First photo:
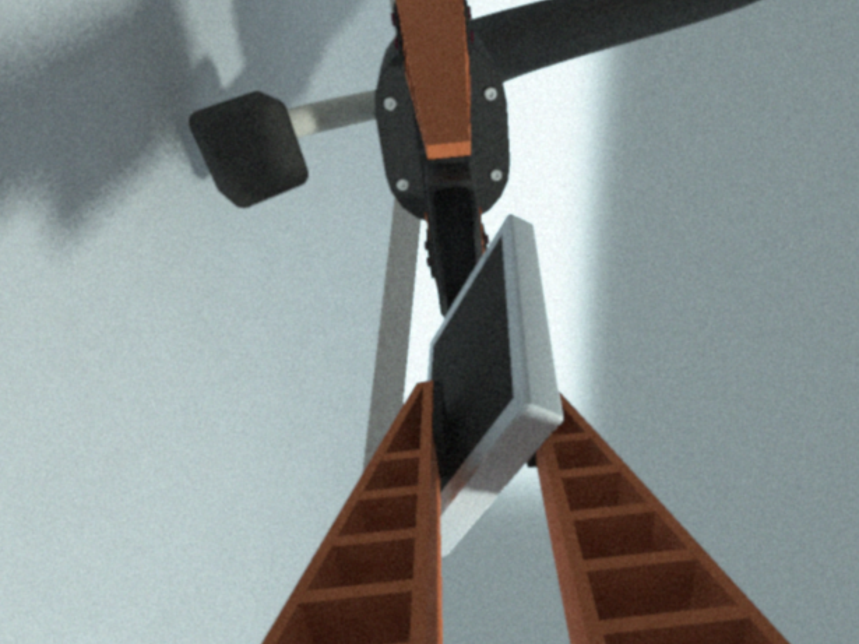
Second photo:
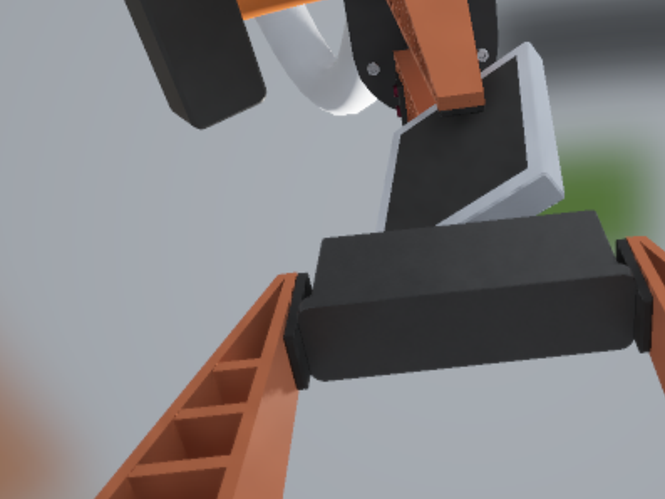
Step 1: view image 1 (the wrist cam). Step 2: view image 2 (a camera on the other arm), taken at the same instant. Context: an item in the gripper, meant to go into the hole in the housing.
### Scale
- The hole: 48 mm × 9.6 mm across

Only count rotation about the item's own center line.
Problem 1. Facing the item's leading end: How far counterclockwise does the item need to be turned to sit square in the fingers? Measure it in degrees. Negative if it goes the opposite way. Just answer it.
-32
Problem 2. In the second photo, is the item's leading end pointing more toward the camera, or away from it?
Toward
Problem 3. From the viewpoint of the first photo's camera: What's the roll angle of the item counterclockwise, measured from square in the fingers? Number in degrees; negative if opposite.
-32
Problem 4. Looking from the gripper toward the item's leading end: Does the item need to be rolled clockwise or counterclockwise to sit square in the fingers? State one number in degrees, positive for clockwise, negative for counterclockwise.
-32
